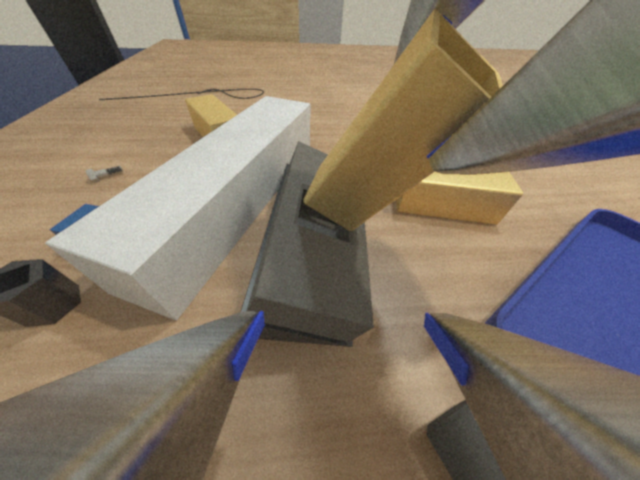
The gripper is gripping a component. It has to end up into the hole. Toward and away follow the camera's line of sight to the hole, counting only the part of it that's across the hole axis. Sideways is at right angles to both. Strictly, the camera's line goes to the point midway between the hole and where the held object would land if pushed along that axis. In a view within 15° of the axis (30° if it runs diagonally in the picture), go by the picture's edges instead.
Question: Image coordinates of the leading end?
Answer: [336, 197]

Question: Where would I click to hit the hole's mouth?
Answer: [326, 212]

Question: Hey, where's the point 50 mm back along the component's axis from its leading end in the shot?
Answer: [407, 124]

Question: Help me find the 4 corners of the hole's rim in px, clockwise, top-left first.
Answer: [304, 186], [350, 204], [351, 241], [297, 221]

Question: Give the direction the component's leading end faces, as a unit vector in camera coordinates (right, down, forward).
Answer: [-0.46, 0.38, 0.80]

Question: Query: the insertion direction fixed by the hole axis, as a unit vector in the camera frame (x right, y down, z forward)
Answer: [-0.40, 0.59, 0.70]

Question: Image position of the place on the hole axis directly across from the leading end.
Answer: [336, 197]

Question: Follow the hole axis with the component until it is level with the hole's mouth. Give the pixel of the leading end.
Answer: [326, 212]

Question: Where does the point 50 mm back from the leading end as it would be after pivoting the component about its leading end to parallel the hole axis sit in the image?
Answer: [395, 103]

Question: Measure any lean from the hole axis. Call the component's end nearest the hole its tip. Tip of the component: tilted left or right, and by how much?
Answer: Left by 9.0°

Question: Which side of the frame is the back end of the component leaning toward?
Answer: Right

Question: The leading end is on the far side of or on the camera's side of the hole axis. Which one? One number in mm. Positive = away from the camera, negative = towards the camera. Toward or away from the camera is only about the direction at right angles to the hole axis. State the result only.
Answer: -0.1

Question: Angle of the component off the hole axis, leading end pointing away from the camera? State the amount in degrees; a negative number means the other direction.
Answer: 10.8

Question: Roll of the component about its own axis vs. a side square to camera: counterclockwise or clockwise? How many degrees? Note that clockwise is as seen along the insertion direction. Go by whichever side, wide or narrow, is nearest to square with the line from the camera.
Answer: counterclockwise, 17.6°

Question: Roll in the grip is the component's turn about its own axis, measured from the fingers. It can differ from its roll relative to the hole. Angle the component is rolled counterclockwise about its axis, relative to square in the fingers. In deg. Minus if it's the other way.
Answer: -28.6

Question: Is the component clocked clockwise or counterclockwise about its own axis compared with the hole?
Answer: clockwise
